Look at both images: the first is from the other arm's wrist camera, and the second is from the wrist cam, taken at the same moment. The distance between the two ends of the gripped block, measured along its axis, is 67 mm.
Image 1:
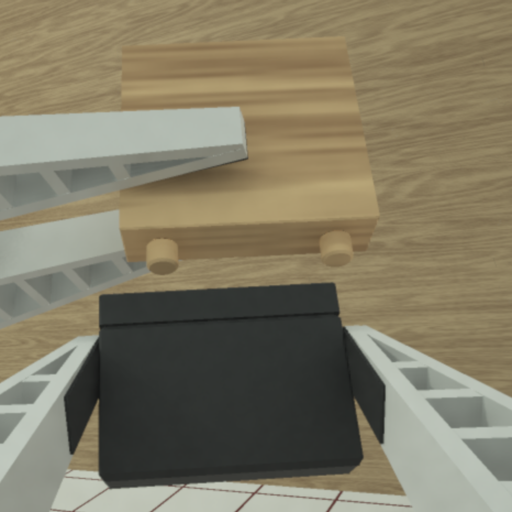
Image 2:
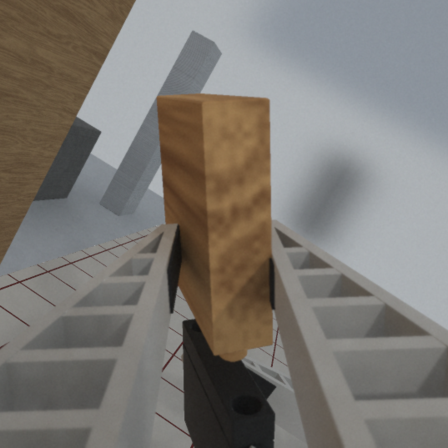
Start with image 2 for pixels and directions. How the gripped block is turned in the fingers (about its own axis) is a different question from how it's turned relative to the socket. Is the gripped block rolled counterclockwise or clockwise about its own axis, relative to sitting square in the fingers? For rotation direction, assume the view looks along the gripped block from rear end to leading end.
counterclockwise
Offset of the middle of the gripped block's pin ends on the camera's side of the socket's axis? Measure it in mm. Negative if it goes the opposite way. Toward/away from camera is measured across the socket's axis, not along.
-8.1
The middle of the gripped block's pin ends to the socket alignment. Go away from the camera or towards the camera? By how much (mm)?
8.1 mm towards
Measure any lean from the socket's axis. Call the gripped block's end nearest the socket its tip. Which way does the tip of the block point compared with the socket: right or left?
Right
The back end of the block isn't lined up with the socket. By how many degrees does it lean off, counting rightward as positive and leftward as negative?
-2.4°
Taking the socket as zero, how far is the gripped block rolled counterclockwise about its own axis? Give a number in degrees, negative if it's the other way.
-1.3
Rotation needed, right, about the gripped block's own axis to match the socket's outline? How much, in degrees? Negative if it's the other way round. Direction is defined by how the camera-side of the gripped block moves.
+1.3
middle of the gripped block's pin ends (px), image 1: (250, 264)
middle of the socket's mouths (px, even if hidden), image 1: (217, 298)
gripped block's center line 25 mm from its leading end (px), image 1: (243, 180)
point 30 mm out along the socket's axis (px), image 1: (208, 191)
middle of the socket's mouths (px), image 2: (221, 359)
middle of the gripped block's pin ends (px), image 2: (212, 319)
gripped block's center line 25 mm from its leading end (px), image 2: (208, 242)
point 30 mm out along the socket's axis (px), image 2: (221, 264)
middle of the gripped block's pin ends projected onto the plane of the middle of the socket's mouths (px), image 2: (212, 344)
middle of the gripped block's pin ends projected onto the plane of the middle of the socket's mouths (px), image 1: (253, 297)
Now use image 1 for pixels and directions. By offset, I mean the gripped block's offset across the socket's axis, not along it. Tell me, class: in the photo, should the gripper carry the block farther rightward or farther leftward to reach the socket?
It should carry it farther leftward.
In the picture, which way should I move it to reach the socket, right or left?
left
